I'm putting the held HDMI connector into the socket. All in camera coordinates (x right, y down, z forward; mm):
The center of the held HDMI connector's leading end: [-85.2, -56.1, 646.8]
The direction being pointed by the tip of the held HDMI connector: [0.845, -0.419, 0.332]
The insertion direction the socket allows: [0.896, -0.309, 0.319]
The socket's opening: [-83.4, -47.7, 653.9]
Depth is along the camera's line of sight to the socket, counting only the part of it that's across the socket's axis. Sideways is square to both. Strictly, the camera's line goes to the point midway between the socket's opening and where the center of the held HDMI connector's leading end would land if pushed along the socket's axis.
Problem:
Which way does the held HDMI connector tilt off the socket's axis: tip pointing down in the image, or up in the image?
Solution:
up

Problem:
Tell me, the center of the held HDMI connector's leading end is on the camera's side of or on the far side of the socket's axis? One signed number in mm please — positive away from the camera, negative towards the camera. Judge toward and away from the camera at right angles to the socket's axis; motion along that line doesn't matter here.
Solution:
-6.0

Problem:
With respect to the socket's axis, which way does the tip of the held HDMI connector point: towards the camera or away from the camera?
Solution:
away

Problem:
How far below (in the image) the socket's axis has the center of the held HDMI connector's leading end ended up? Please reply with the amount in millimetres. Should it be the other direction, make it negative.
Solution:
-9.2
